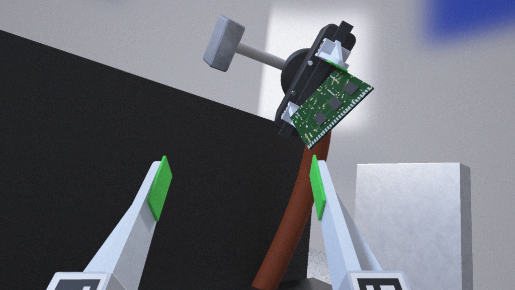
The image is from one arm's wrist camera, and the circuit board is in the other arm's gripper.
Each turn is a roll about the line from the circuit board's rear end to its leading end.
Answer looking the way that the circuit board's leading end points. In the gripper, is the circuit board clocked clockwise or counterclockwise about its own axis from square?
Counterclockwise

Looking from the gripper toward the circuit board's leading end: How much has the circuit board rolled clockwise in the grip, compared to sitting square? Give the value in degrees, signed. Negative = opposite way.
-15

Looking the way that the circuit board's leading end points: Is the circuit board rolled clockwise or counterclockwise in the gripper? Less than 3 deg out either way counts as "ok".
Counterclockwise

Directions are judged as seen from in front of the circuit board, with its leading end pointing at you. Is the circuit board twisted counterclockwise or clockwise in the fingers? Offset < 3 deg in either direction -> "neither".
Clockwise
